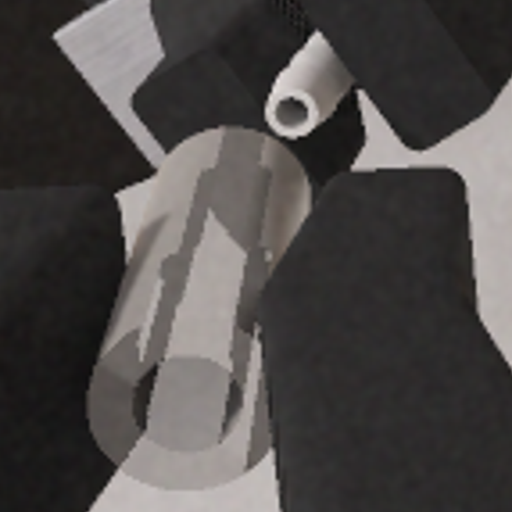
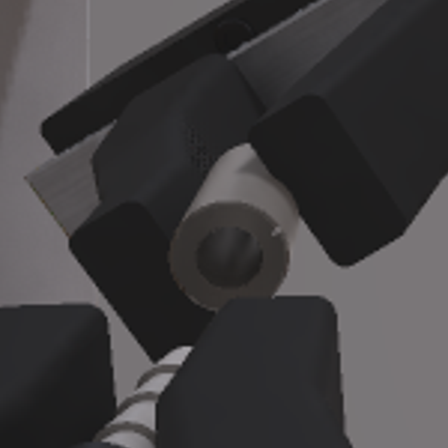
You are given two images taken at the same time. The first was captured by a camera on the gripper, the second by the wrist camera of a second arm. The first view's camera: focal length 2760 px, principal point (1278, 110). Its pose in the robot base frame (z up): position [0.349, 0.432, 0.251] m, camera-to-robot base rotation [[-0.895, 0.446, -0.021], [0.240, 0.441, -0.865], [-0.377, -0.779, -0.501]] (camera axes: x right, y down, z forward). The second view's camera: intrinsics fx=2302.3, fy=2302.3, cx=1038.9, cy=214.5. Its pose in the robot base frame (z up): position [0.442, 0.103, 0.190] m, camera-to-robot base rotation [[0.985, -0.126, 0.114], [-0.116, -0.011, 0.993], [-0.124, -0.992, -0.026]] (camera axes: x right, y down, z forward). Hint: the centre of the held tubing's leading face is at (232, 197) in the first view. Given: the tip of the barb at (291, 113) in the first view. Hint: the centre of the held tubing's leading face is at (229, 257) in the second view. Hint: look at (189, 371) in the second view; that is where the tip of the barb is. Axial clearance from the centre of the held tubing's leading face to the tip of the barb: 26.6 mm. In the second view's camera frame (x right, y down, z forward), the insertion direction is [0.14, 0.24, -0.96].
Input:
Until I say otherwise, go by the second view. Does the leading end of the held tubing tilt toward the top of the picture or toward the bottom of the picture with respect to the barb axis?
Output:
Up

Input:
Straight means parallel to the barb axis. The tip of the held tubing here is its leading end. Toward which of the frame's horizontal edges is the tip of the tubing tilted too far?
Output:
Toward the top edge

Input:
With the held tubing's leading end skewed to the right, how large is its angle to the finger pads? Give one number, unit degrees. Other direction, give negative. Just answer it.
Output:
8

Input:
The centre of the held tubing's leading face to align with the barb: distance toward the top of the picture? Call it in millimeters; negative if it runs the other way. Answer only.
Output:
-0.7

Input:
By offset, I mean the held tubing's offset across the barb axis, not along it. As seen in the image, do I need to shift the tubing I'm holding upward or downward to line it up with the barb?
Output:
downward

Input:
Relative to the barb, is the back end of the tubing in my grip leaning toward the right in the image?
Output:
No
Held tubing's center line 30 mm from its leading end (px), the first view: (194, 370)
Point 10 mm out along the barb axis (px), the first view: (261, 152)
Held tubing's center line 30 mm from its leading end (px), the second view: (253, 198)
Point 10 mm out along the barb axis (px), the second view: (220, 327)
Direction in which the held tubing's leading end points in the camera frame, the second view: [0.26, 0.16, -0.95]
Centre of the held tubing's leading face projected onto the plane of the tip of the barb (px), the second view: (147, 363)
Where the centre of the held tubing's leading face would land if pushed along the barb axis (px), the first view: (317, 85)
